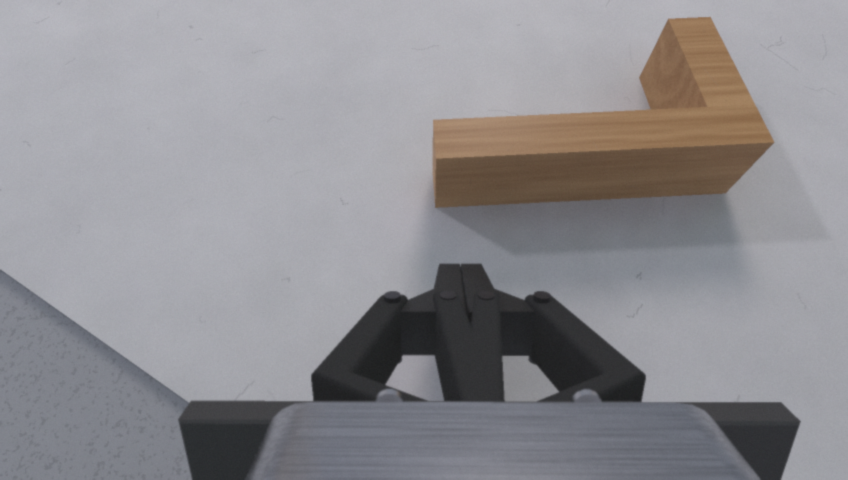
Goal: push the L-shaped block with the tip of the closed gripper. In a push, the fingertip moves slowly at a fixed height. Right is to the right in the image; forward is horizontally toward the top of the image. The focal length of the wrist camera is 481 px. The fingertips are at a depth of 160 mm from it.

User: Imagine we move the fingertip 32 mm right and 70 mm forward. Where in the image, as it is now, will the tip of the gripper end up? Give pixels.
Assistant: (534, 121)

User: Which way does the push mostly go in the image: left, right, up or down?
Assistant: up

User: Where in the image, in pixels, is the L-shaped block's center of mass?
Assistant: (619, 137)

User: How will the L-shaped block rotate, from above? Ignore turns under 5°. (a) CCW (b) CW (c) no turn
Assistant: b
